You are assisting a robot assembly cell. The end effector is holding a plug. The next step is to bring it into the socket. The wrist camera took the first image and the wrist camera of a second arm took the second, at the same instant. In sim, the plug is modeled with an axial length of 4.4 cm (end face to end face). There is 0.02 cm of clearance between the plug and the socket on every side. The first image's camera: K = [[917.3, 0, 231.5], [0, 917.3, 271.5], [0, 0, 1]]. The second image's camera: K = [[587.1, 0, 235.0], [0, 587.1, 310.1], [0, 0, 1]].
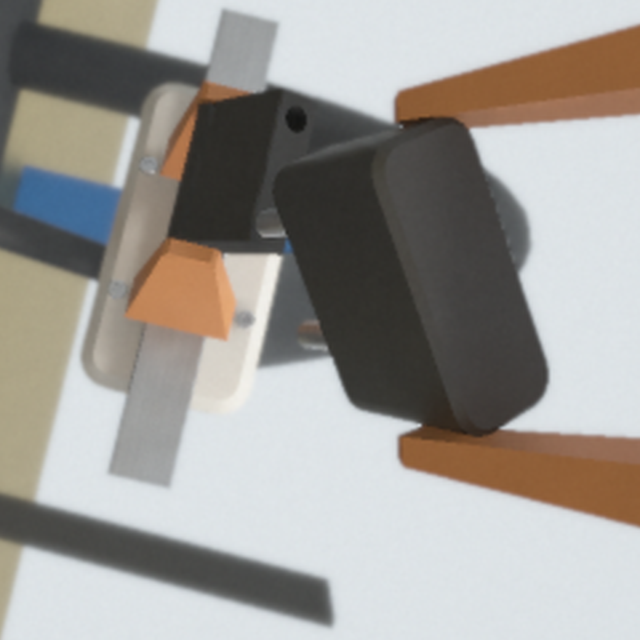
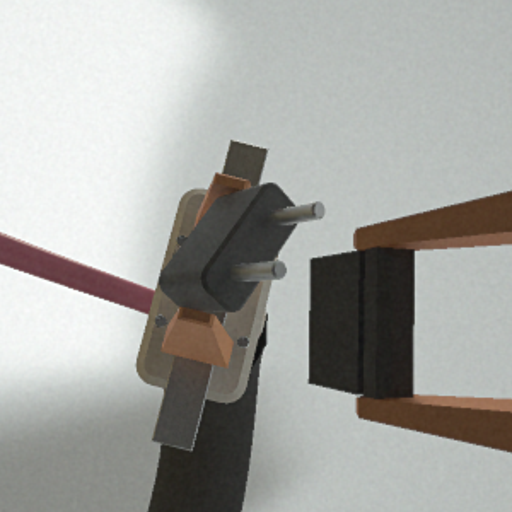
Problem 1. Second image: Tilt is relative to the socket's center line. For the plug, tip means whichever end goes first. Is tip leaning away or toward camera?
away
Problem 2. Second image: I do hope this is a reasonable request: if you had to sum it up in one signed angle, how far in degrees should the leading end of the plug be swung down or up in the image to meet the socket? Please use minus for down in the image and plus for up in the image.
+2°
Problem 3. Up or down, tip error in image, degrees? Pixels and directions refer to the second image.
Down 2°
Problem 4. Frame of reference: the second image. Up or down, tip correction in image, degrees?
Up 2°
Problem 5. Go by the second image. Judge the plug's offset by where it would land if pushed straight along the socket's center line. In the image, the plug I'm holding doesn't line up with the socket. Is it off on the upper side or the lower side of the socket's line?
upper
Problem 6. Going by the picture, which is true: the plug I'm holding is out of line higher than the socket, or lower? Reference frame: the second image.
higher
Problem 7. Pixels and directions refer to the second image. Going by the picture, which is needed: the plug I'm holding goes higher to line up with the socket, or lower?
lower
